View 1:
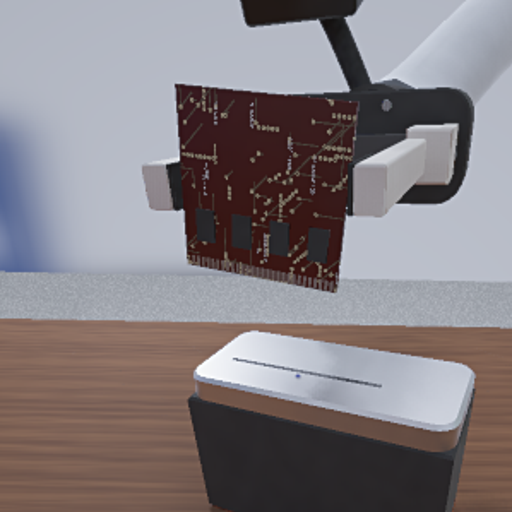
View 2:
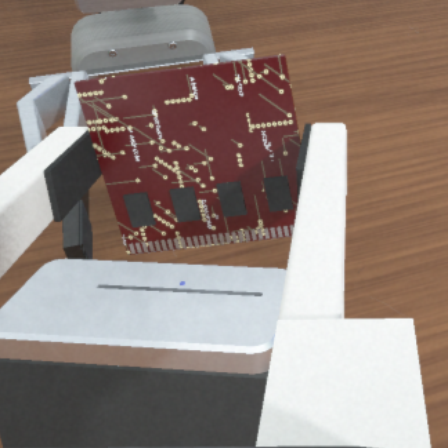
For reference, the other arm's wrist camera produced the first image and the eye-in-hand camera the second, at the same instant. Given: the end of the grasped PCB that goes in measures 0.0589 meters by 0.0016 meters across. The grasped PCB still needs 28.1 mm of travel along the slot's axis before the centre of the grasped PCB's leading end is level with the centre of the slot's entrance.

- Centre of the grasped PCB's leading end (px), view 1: (259, 277)
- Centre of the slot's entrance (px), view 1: (302, 371)
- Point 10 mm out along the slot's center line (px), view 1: (301, 346)
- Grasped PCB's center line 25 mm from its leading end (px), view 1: (261, 205)
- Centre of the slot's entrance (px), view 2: (178, 290)
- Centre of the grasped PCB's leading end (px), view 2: (221, 243)
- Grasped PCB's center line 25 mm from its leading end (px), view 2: (204, 171)
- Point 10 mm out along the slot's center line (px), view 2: (175, 265)
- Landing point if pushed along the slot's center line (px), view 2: (229, 318)
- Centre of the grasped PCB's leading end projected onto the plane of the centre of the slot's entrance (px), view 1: (266, 347)

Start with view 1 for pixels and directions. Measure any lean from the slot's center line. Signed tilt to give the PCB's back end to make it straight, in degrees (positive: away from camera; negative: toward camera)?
+2°

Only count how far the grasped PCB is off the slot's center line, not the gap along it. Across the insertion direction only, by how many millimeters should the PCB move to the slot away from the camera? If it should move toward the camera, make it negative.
-22.2 mm

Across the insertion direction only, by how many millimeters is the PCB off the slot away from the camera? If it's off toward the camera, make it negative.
+22.2 mm

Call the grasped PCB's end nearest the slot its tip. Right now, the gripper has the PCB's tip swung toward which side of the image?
Left

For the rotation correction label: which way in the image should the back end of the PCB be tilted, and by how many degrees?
Left, 6°

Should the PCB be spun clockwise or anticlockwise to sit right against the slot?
clockwise

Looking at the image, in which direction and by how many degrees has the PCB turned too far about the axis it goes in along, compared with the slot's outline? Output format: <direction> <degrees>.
counterclockwise 6

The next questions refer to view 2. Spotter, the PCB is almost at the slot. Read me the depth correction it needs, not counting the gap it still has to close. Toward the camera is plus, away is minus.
-20.6 mm
